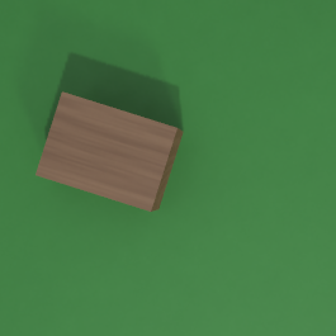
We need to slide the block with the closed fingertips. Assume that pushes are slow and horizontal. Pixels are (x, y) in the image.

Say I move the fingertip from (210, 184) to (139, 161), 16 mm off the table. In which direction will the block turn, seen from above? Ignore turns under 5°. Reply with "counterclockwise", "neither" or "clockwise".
neither

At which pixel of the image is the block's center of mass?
(112, 152)
